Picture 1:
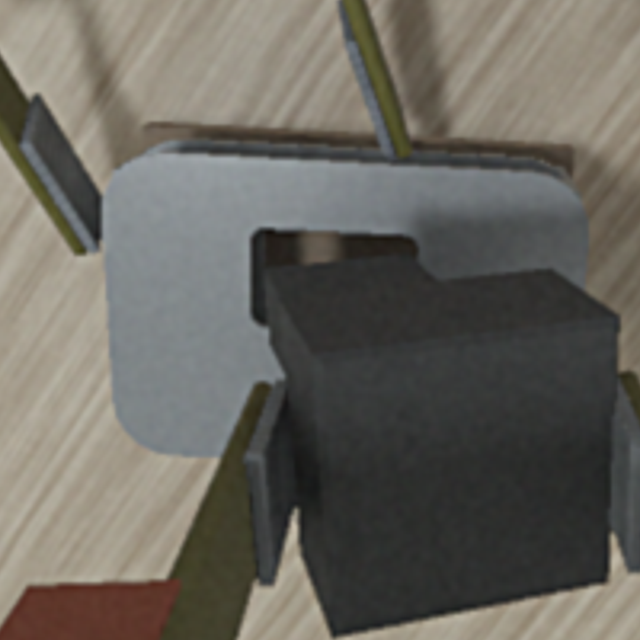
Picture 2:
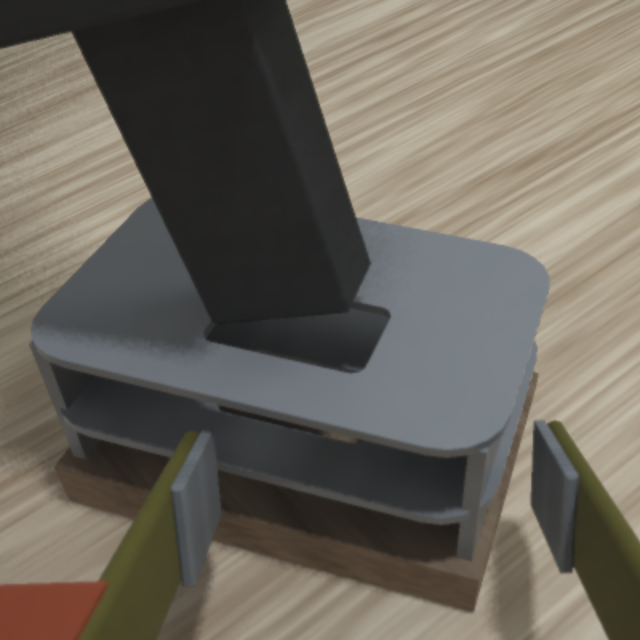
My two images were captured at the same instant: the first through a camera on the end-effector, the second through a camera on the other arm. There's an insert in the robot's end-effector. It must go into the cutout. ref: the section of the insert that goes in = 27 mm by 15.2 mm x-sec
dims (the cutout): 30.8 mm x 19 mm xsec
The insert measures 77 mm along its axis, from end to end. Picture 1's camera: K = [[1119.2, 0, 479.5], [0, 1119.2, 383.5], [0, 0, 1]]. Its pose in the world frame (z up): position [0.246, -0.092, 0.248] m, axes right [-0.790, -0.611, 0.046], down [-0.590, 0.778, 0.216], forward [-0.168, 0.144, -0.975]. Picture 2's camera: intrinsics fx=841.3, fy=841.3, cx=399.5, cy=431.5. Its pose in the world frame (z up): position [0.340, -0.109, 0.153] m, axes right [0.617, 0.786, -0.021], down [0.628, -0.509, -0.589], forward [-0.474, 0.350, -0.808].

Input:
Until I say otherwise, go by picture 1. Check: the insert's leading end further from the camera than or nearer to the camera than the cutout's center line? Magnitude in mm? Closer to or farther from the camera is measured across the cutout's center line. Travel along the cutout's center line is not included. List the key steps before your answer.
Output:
Picture 1: leading end at [339, 299], cutout at [333, 281]
Picture 2: leading end at [293, 297], cutout at [298, 324]
Let g be the gap along the axis, d the offset away from picture 1's camera, and s the offset to the right in picture 1
s ≈ 2.0 mm
In picture 1 it looks 2.7 mm out along the axis: 0.27 g + 0.96 d - 0.02 s = 2.7
In picture 2 it looks 4.8 mm out along the axis: 0.77 g + 0.48 d + 0.42 s = 4.8
Solving: g = 4.1 mm, d = 1.7 mm
Final answer: 1.7 mm further
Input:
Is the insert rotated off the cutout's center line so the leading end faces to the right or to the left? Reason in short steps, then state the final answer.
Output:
Leading end at [339, 299]
50 mm back along its center line: [415, 400]
If it were straight, that would be at [311, 395]
The difference has a component of 100.8 px to the right
At about 7.08 px/mm, that's 100.8 / 7.08 = 14.2 mm
Its back end leans asin(14.2 / 50) = 16° that way, so its leading end points to the left
Final answer: Left
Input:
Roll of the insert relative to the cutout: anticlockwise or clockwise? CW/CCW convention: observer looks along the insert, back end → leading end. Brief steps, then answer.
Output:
Across its leading end, its midline runs from [270, 307] to [406, 291]
Matched to the cutout, that would run from [270, 301] to [406, 296]
So it's rolled about 4° anticlockwise
Final answer: Anticlockwise
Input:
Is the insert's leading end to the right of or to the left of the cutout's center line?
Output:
Right
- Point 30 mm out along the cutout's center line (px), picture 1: [318, 329]
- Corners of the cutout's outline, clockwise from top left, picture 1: [249, 226], [419, 235], [415, 334], [250, 327]
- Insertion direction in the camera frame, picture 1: [-0.04, -0.34, 0.94]
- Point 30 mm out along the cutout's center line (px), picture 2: [284, 174]
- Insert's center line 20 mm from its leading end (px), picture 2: [253, 197]
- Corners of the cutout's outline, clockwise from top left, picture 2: [242, 277], [394, 309], [361, 376], [197, 339]
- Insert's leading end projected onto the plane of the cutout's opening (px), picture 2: [295, 315]
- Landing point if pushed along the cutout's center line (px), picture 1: [341, 293]
